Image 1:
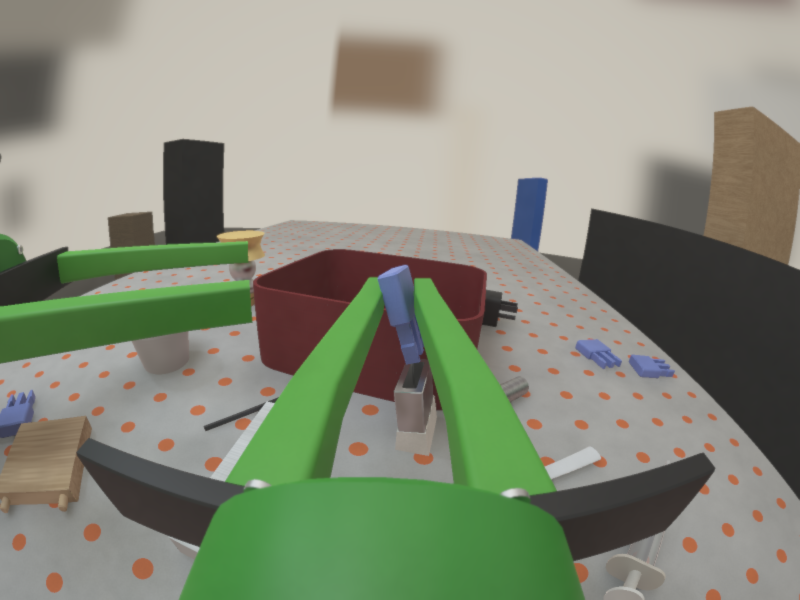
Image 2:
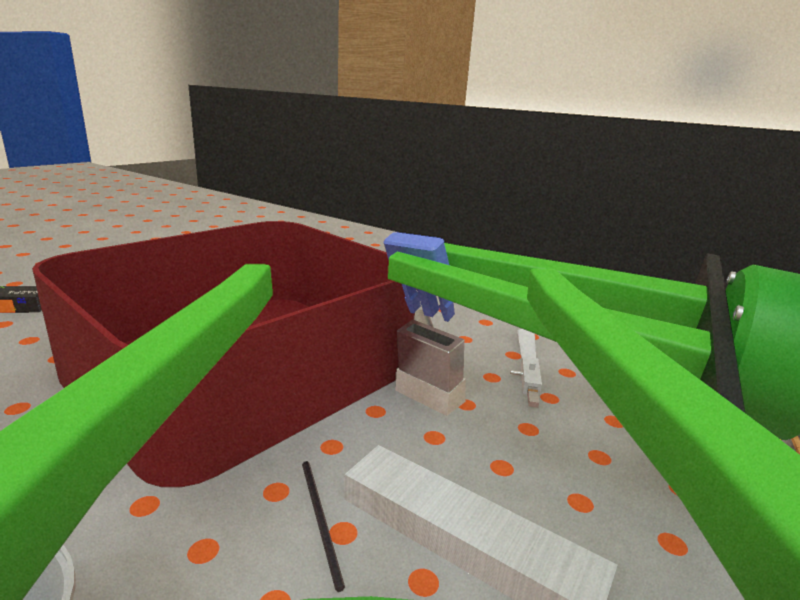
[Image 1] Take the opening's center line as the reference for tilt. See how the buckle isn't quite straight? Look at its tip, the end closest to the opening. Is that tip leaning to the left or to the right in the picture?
Right

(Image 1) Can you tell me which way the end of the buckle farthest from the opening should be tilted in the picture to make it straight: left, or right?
Right

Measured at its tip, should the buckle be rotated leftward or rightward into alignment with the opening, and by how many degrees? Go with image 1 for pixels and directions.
Leftward, 11°

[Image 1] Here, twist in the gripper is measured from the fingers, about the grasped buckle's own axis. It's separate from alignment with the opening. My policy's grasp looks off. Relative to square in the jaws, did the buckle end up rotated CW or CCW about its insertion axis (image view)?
CW

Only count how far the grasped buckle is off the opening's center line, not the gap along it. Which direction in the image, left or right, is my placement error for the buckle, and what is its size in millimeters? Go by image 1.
Right, 2.1 mm

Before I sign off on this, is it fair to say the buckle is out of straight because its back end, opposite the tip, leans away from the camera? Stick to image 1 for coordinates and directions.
Yes

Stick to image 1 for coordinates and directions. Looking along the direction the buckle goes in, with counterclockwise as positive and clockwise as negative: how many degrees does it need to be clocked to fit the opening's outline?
-2°
